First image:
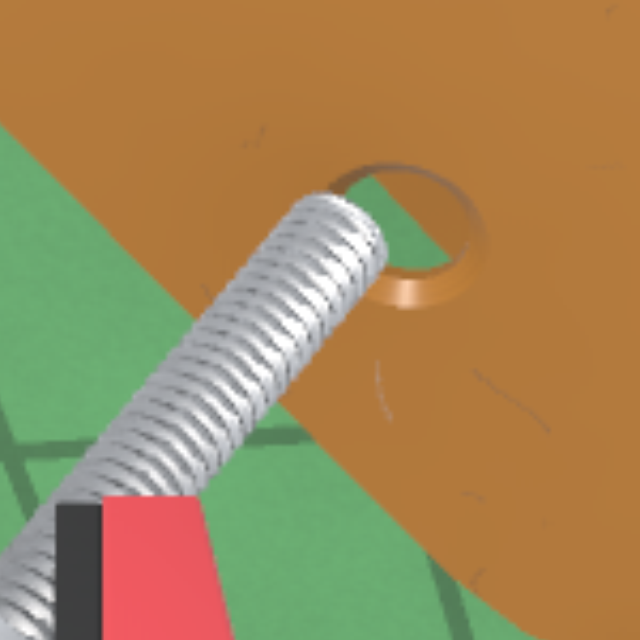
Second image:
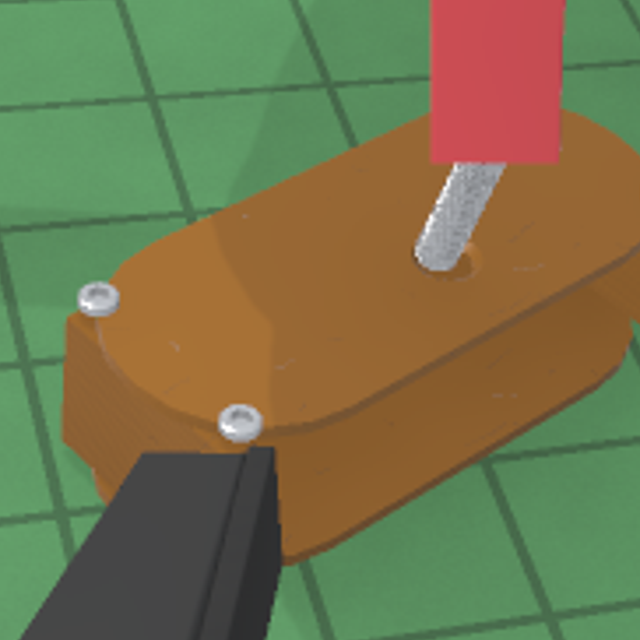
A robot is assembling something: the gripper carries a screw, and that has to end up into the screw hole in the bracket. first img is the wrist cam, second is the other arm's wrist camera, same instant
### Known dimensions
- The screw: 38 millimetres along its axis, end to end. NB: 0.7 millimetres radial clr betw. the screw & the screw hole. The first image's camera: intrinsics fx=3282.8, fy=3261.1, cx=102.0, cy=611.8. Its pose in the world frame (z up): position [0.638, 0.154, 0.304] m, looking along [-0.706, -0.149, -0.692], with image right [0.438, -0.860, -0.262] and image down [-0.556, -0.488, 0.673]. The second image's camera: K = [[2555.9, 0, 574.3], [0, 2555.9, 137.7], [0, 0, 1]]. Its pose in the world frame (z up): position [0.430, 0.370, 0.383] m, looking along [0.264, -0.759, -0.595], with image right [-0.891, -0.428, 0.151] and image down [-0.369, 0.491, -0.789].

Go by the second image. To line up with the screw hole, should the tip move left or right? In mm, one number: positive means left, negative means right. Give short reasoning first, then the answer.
Tip at [436, 253], screw hole at [447, 257]
Gap along the axis ≈ 2.7 mm
Pushed straight in, it lands at [434, 269]
Its miss has a component of 11.4 px left
Scale that way ≈ 7.44 px/mm
Offset = 11.4 / 7.44 = 1.5 mm
=> -1.5

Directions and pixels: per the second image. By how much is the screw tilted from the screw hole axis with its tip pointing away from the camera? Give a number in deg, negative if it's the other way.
18

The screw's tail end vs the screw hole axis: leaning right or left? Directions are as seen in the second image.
Right

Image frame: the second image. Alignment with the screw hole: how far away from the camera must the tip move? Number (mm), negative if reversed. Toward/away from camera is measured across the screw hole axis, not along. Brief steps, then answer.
The second image: tip at [436, 253], screw hole at [447, 257]
The first image: tip at [342, 232], screw hole at [400, 236]
Let g be the gap along the axis, d the offset away from the second image's camera, and s the offset to the right in the second image
s ≈ -1.5 mm
In the second image it looks 0.3 mm out along the axis: 0.77 g + 0.64 d = 0.3
In the first image it looks -3.0 mm across the axis (right is positive): 0.99 d + 0.11 s = -3.0
Solving: g = 2.8 mm, d = -2.9 mm
=> 2.9
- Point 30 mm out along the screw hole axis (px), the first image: [275, 604]
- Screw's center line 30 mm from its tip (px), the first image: [30, 609]
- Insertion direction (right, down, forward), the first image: [0.26, -0.67, 0.69]
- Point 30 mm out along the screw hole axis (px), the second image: [475, 79]
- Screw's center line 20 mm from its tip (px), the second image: [475, 174]
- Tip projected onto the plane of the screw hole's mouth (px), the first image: [353, 203]

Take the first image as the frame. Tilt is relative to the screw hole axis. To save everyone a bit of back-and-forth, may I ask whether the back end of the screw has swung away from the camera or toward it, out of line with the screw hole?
Away
